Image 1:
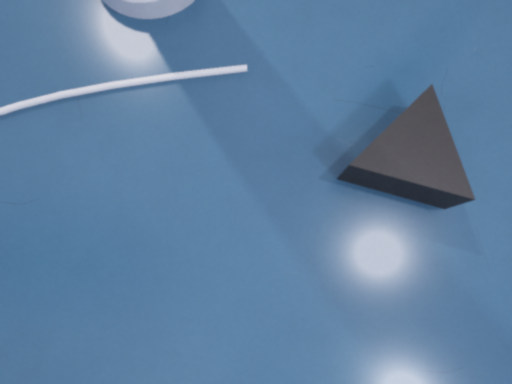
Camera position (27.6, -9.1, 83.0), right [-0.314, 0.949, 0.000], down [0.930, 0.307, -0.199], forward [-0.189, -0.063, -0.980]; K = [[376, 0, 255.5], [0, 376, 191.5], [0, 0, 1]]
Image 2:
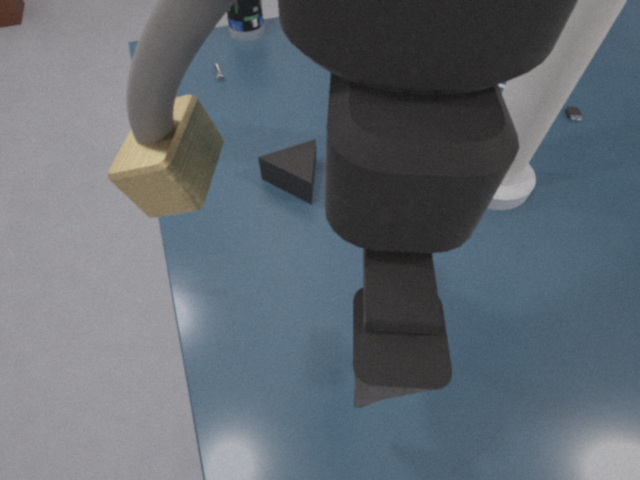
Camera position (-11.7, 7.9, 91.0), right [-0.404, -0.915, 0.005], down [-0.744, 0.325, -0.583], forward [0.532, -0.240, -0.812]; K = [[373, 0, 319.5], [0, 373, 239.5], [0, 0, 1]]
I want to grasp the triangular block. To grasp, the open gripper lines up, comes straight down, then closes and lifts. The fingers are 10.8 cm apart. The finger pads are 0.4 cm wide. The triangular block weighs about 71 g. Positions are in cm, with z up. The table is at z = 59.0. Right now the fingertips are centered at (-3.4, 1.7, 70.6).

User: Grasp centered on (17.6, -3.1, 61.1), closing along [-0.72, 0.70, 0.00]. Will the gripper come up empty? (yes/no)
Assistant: no
